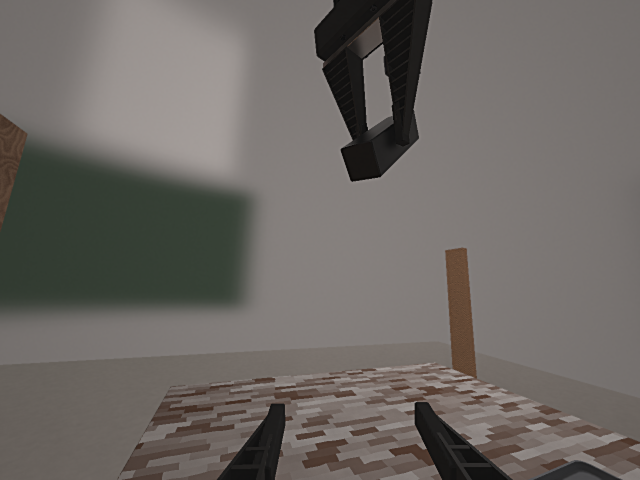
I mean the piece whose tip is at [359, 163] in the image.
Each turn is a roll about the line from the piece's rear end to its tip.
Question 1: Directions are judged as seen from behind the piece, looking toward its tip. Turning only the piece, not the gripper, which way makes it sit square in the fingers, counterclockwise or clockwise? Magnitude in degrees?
9.8 deg clockwise
